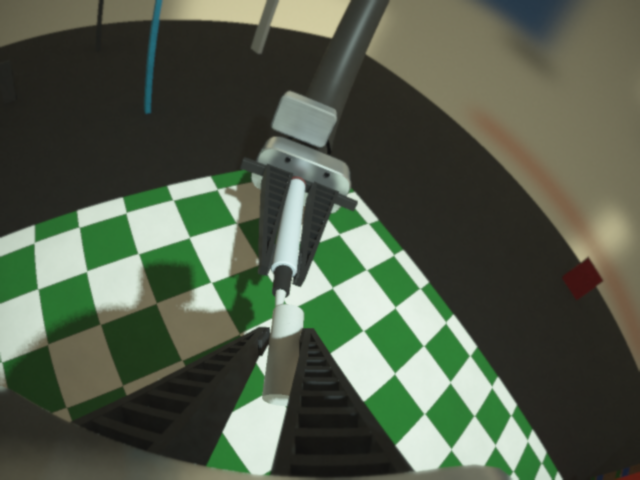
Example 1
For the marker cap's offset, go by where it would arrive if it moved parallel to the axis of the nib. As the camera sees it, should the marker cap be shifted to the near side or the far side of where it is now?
the near side

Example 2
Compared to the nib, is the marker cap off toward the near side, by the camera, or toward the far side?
Toward the far side, 2.2 mm.

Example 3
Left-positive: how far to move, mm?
4.9 mm
